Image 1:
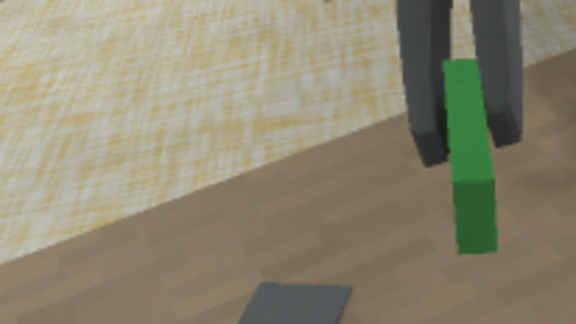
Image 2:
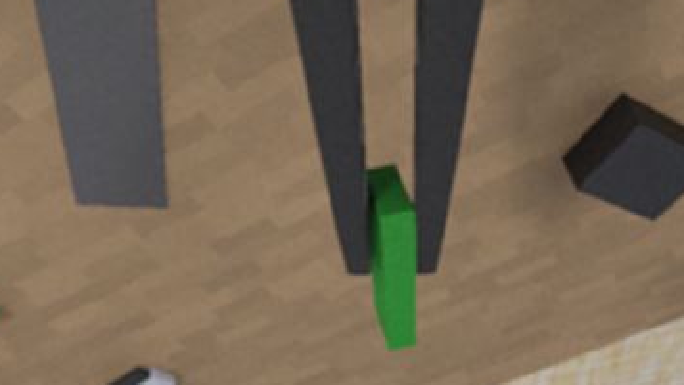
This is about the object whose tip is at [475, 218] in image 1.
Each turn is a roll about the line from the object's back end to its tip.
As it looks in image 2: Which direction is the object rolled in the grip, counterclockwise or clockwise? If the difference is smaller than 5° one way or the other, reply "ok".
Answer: Counterclockwise
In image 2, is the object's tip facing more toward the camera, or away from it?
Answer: Away
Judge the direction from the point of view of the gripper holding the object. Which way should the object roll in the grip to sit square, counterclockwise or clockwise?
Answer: Clockwise
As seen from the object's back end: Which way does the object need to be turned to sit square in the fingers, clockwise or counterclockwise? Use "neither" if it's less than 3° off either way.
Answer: Clockwise
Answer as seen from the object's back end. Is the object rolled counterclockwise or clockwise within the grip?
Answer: Counterclockwise
